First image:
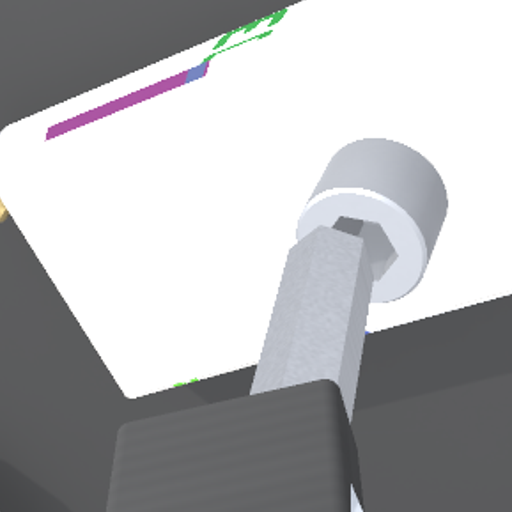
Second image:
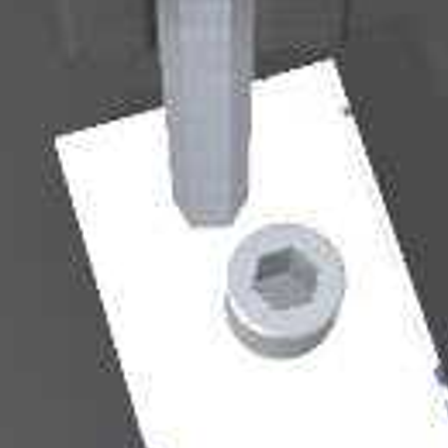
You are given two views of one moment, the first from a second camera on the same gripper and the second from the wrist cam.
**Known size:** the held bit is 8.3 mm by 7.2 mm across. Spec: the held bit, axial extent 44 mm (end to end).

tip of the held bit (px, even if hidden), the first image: [331, 260]
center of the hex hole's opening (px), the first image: [359, 248]
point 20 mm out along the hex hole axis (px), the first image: [303, 369]
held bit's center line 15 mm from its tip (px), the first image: [310, 359]
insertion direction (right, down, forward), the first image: [0.35, -0.35, 0.87]
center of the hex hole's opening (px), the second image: [285, 279]
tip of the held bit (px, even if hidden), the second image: [210, 201]
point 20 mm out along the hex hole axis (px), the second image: [297, 219]
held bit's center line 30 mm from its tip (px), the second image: [205, 16]
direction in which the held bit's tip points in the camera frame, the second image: [0.03, 0.37, 0.93]
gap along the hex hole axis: 16 mm
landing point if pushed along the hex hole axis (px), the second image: [210, 250]
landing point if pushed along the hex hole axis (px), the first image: [374, 173]

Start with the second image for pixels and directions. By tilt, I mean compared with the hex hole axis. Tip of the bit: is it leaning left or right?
Right.

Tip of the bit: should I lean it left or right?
Left.

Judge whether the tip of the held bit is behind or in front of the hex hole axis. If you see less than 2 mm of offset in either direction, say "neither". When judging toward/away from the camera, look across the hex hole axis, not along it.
behind

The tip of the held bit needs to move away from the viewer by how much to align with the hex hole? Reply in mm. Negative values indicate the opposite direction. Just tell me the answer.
-3

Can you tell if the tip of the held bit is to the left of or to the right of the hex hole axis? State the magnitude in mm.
left, 9 mm

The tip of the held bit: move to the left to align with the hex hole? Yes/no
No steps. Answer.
no

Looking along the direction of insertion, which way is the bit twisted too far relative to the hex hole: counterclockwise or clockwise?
clockwise

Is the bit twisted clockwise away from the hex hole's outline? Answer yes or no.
Yes

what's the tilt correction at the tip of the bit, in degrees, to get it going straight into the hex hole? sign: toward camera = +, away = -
-10°

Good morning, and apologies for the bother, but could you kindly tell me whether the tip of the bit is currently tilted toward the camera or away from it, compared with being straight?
Toward

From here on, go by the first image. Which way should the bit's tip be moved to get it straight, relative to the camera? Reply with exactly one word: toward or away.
toward

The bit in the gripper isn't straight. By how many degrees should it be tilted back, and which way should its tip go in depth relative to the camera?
6°, tip toward the camera

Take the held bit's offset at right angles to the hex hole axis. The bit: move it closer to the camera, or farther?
Farther
